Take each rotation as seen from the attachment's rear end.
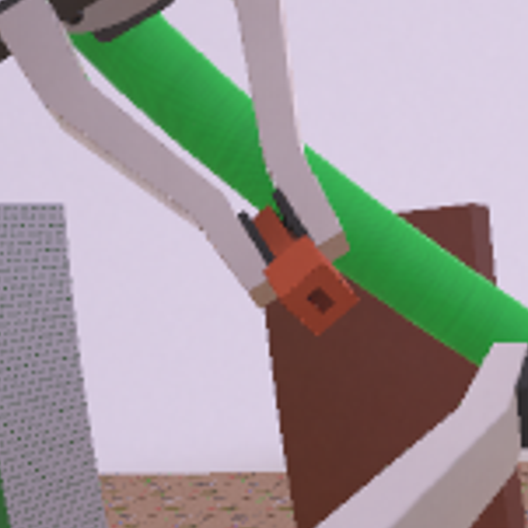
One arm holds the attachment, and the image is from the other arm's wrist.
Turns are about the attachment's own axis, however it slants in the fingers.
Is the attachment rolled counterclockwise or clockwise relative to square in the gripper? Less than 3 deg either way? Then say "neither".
clockwise
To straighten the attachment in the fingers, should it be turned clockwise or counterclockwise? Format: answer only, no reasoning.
counterclockwise
